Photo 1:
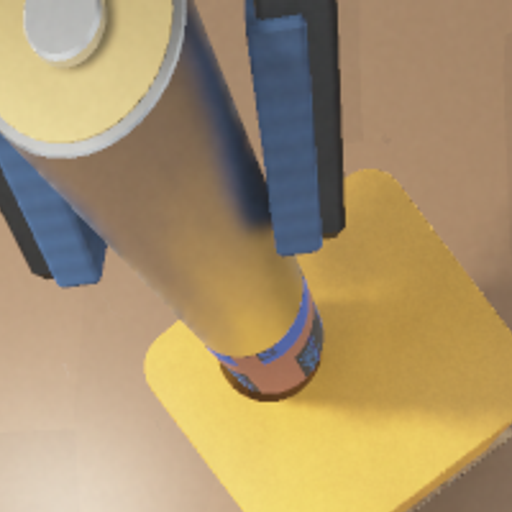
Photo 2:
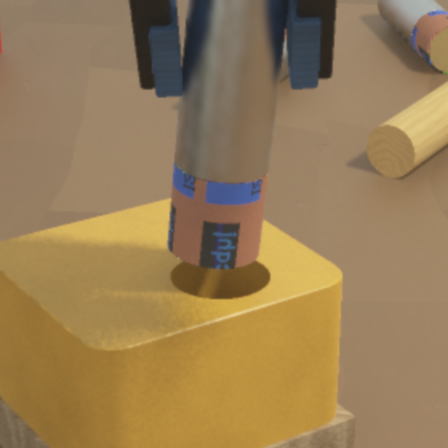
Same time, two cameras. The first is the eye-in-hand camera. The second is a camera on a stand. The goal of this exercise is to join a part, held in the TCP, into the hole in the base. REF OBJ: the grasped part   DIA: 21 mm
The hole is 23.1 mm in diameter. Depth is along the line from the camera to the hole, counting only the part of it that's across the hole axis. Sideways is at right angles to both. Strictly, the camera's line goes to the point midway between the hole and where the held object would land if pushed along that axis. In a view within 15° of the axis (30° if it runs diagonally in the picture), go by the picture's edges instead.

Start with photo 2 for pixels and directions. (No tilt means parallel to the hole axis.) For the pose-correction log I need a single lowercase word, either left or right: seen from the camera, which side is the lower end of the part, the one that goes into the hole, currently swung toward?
left

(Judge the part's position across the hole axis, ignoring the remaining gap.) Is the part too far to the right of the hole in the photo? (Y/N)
N

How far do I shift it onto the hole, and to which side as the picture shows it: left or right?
1.6 mm to the right

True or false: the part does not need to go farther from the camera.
True

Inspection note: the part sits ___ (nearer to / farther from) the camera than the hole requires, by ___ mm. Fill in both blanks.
Farther from, 1.3 mm
